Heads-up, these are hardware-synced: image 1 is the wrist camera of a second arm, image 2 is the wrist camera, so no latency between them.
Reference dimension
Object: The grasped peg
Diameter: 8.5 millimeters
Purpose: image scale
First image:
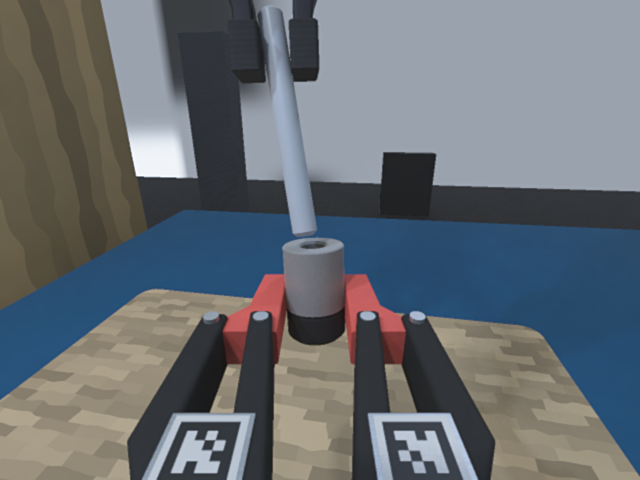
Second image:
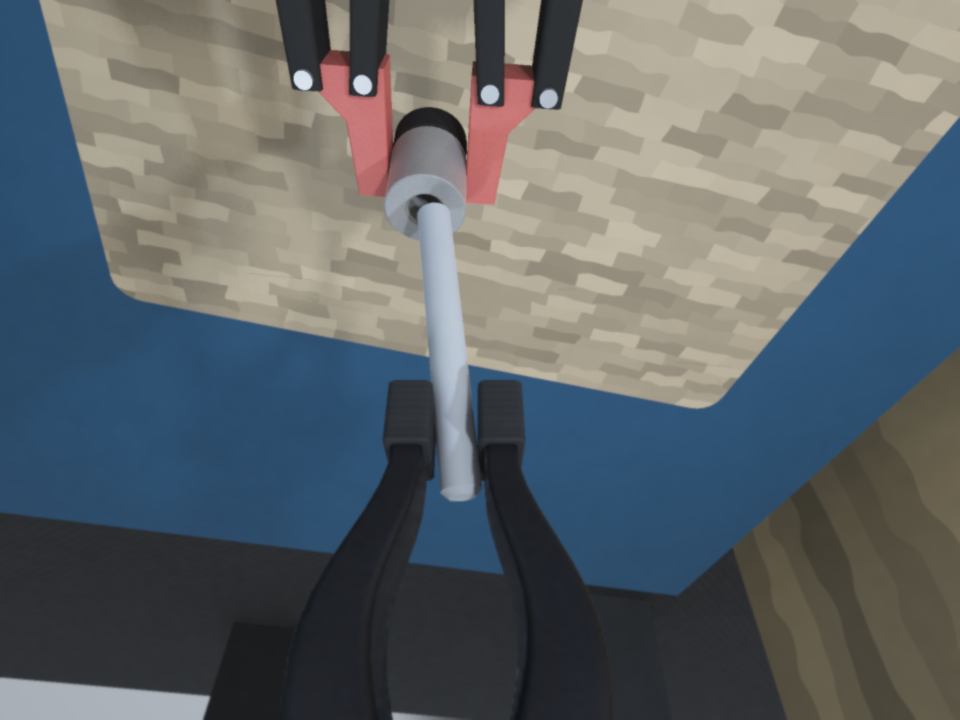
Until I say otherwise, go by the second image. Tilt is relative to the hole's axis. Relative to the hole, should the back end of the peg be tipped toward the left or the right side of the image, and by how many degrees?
Toward the left side, 7 degrees
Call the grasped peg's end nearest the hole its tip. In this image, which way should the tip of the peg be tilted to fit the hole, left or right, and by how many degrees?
Right, 7 degrees
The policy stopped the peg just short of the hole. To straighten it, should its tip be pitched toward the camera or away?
Its tip should be pitched away from the camera.
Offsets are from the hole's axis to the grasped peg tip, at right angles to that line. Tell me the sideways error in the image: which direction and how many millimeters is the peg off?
Right, 2 mm
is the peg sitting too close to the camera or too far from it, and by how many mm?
too close to the camera, 4 mm
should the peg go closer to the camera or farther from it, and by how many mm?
farther from the camera, 4 mm
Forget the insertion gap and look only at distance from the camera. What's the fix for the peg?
Move it away from the camera.
